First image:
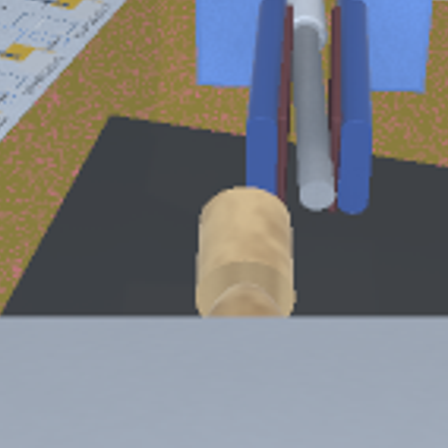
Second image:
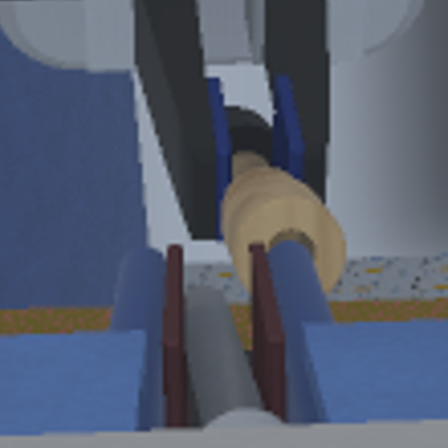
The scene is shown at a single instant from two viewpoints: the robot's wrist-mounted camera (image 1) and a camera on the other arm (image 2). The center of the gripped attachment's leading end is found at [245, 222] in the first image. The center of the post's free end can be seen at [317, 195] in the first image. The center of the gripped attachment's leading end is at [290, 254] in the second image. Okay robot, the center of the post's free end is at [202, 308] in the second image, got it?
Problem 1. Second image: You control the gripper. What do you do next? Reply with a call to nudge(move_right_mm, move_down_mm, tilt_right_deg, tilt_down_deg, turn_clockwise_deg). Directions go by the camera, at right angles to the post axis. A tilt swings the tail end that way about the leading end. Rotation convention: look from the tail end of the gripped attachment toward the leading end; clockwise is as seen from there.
nudge(-10.2, 3.3, 0, 0, 0)
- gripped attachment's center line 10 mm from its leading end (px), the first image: [245, 270]
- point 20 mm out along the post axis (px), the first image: [325, 287]
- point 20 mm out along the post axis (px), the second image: [190, 266]
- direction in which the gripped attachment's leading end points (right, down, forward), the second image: [0.09, 0.23, -0.97]
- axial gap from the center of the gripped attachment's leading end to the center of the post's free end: 10 mm
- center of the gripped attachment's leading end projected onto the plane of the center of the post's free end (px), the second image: [302, 274]
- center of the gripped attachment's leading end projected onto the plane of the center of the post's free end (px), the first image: [245, 178]
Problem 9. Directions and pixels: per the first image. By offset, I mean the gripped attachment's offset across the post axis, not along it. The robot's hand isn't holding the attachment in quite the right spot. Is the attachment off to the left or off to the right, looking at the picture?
It's off to the left.
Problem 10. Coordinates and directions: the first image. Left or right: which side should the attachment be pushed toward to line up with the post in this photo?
right
